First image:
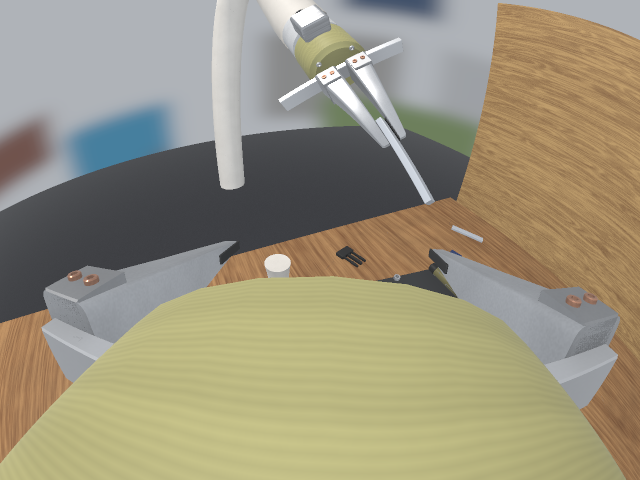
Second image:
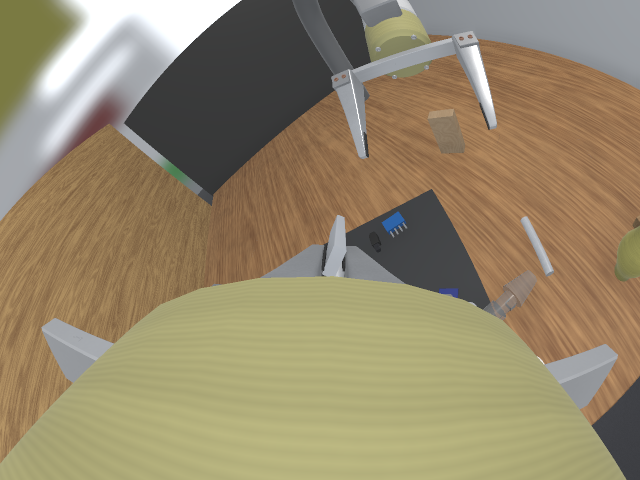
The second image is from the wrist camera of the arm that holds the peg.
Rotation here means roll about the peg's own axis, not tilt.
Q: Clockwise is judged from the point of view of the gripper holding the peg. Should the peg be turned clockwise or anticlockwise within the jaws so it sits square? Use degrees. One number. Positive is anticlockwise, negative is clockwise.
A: 20
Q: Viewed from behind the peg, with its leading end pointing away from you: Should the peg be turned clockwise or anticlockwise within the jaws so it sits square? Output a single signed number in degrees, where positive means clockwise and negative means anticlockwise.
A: -20
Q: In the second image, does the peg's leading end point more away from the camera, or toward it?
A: away
